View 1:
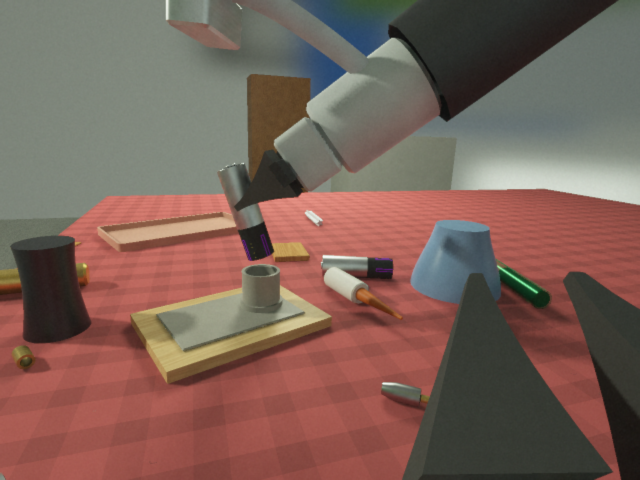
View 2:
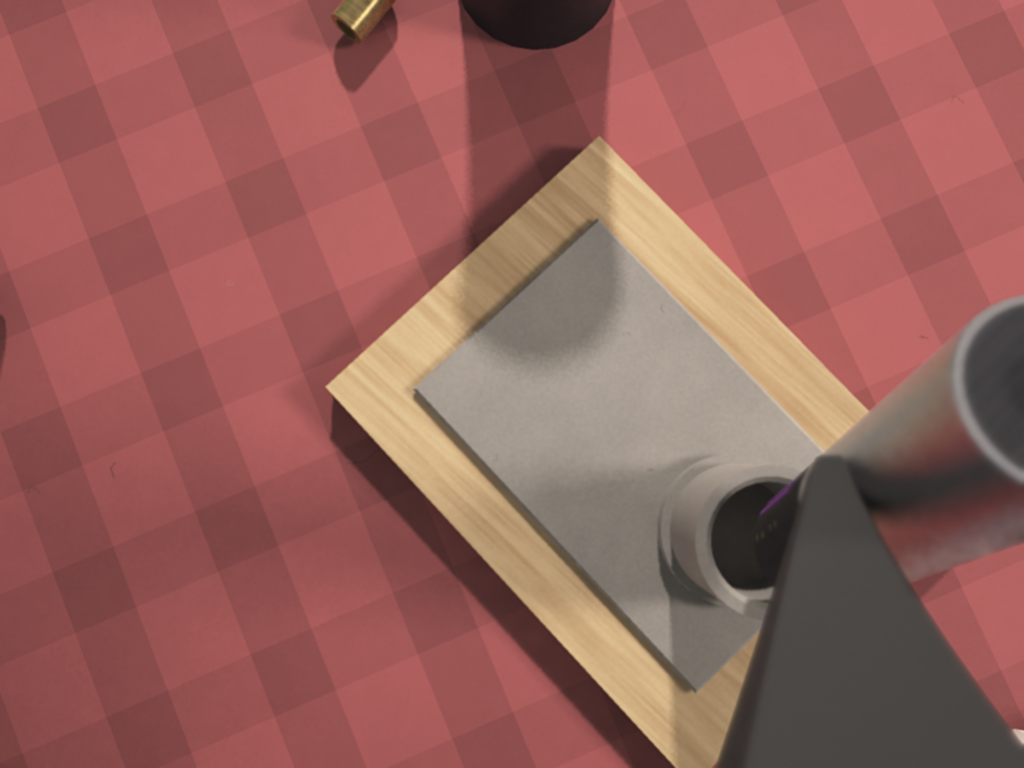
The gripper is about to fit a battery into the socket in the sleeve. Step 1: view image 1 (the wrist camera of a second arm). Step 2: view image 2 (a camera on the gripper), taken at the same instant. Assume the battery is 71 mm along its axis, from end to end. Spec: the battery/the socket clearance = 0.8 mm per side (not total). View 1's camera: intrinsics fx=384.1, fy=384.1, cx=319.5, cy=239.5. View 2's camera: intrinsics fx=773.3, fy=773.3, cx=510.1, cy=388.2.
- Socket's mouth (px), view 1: (261, 270)
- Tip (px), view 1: (261, 255)
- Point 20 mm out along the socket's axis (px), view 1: (260, 245)
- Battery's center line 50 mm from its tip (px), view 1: (239, 193)
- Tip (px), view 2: (814, 547)
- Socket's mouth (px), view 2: (772, 542)
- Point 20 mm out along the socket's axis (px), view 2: (814, 556)
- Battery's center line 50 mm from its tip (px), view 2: (960, 459)
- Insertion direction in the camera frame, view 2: [0.00, 0.09, 1.00]
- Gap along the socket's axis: 10.6 mm
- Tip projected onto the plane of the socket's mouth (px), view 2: (792, 540)
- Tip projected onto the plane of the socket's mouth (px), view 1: (261, 268)
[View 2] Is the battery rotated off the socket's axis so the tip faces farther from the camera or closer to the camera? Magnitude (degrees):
Farther, 7°
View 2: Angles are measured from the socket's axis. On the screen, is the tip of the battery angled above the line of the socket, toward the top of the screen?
No
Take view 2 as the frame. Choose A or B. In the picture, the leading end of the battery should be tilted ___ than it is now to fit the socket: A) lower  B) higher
B
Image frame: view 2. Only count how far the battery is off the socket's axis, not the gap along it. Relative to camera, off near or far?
Far
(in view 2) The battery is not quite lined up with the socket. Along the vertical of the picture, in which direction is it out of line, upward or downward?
Upward
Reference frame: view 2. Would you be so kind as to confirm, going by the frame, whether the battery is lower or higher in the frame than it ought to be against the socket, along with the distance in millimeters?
Higher, 1.5 mm
